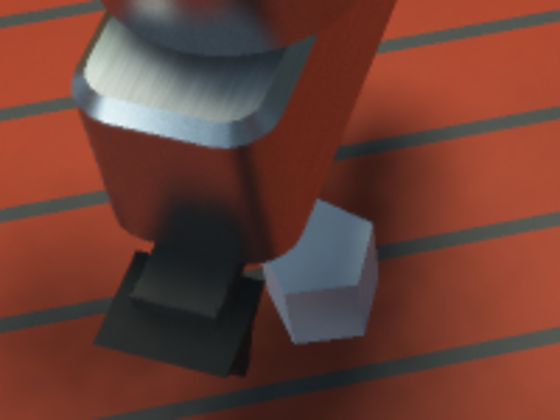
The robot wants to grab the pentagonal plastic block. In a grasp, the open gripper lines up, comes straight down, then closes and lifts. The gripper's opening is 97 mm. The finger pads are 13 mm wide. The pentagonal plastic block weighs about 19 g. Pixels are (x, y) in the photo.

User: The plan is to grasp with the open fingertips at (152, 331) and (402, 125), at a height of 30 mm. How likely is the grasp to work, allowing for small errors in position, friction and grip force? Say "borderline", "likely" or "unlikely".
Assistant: borderline
